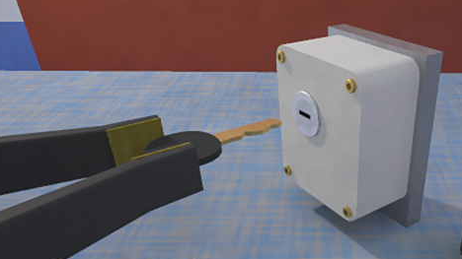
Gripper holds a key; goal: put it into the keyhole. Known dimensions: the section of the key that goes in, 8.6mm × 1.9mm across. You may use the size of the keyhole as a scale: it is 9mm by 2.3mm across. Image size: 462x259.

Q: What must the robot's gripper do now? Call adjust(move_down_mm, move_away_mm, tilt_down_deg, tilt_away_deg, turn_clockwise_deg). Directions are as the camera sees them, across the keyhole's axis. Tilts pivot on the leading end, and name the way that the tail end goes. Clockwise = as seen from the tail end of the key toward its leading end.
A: adjust(-0.2, 0.1, 0, 0, 0)

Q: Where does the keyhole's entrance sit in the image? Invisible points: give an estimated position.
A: (304, 114)

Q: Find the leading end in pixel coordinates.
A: (280, 122)

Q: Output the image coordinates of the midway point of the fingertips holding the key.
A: (178, 151)

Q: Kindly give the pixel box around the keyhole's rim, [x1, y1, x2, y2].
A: [299, 109, 310, 120]

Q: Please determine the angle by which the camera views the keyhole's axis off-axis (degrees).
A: 58.4

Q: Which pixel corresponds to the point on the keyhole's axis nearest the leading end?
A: (280, 121)

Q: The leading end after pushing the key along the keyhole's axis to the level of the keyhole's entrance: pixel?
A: (305, 115)
